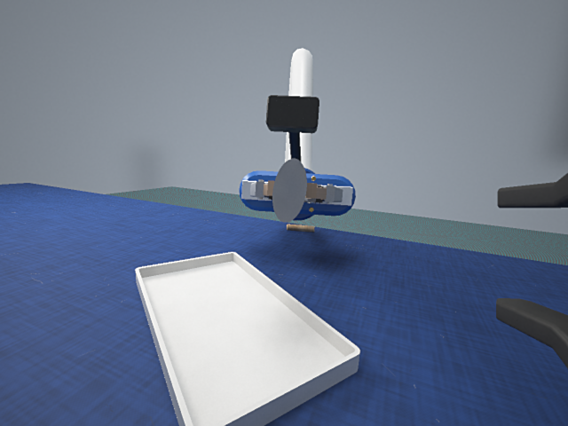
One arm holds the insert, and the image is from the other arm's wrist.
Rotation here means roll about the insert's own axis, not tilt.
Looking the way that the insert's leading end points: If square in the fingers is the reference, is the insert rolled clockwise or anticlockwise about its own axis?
anticlockwise

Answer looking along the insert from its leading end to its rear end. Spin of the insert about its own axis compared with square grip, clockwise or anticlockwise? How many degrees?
clockwise, 6.2 degrees

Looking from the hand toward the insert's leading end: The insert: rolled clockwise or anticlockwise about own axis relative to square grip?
anticlockwise

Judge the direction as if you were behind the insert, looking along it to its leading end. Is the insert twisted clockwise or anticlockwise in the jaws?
anticlockwise
